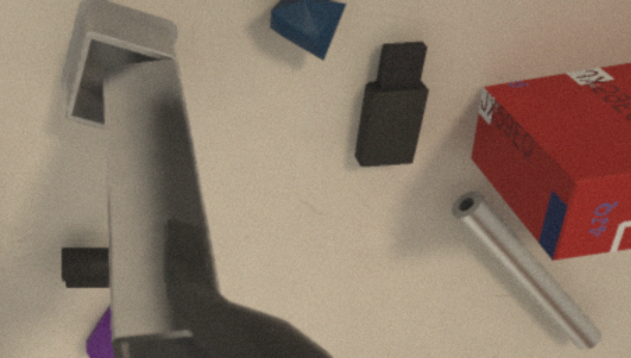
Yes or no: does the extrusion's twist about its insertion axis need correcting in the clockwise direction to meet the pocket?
Yes
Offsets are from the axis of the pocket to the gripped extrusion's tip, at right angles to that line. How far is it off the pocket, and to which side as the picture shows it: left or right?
6.2 mm to the right
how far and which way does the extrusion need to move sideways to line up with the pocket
6.2 mm left
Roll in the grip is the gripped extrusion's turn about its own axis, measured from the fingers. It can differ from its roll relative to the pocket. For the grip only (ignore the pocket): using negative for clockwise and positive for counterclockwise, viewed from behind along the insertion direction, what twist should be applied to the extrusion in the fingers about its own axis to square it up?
-24°
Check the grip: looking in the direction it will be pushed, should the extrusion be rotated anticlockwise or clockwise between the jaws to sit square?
It should be rotated clockwise between the jaws.
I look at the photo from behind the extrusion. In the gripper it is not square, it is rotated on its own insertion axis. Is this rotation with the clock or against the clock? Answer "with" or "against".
against
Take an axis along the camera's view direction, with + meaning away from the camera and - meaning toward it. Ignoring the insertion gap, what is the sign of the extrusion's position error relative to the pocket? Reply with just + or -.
+
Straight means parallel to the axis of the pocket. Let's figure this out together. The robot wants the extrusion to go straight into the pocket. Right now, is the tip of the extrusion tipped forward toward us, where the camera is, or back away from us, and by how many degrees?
Forward toward us, 5 degrees.
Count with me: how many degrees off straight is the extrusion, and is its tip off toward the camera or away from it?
5 degrees, toward the camera.
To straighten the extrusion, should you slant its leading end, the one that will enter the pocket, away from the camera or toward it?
away
